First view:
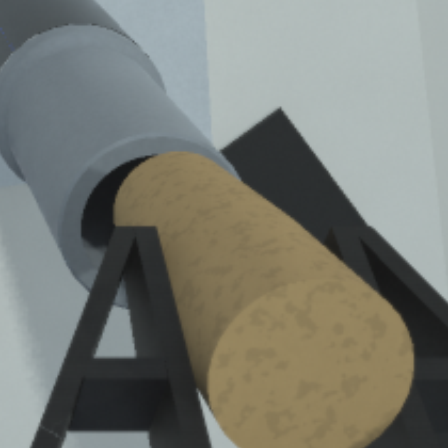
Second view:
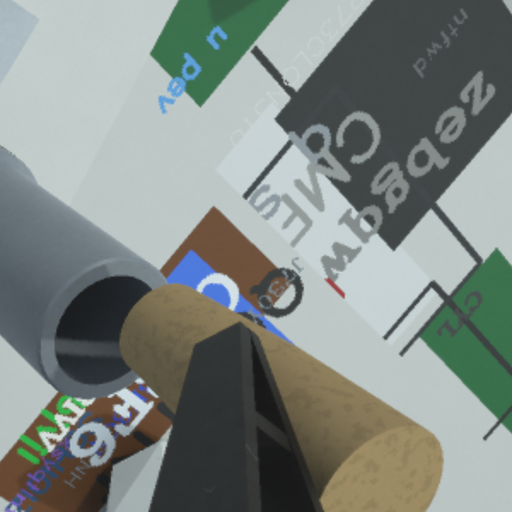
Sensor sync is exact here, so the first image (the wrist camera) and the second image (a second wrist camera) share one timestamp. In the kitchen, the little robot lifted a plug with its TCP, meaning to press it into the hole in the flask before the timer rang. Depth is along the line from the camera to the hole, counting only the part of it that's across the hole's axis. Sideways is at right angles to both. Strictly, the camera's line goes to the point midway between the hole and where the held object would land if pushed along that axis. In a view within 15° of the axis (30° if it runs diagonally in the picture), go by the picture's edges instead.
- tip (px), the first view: (174, 209)
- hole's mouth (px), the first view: (154, 224)
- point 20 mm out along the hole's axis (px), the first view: (204, 298)
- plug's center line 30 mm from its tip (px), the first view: (276, 333)
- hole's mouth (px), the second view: (108, 331)
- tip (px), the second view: (162, 329)
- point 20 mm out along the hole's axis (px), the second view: (195, 404)
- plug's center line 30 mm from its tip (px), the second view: (327, 456)
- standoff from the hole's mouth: 7.8 mm
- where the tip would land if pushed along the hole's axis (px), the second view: (129, 303)
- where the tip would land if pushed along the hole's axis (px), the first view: (156, 184)

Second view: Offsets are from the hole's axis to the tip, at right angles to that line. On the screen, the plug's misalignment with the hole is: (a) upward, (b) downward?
(a) upward

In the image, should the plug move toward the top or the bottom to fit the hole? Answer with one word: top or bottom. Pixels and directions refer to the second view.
bottom

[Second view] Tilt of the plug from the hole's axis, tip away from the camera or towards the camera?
towards

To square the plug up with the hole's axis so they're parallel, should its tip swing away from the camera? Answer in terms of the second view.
yes
